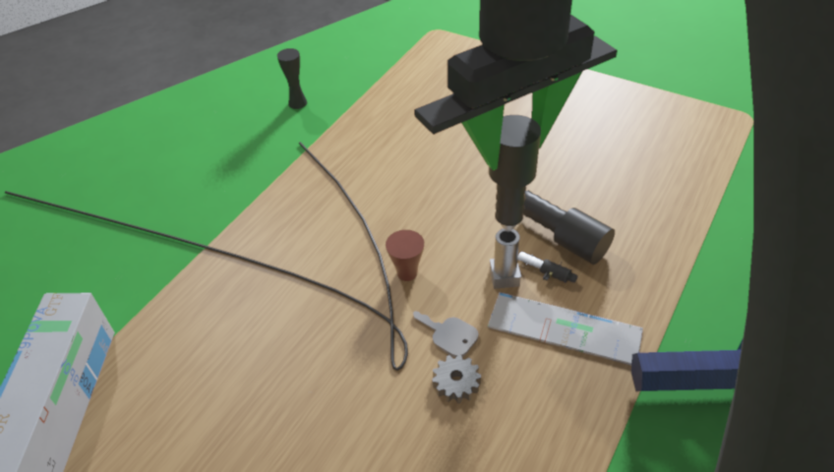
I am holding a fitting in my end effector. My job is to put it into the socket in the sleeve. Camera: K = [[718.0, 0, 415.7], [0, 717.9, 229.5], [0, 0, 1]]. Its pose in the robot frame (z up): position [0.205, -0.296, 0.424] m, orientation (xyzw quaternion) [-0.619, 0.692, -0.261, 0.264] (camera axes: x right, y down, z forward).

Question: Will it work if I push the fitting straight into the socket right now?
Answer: Yes. It's lined up and straight, so guide it straight in.

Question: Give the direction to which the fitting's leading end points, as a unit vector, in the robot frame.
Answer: [0.00, 0.00, -1.00]

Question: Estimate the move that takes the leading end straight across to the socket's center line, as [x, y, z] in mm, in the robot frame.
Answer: [0.0, 0.0, 0.0]

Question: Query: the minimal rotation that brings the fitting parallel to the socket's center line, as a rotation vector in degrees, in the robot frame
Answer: [0, 0, 0]
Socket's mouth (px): (507, 236)
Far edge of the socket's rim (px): (508, 230)
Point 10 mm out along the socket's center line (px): (508, 226)
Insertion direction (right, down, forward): [0.04, 0.69, 0.72]
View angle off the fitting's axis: 44°
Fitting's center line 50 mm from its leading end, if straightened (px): (512, 175)
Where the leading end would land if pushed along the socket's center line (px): (507, 236)
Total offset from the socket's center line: 0 mm
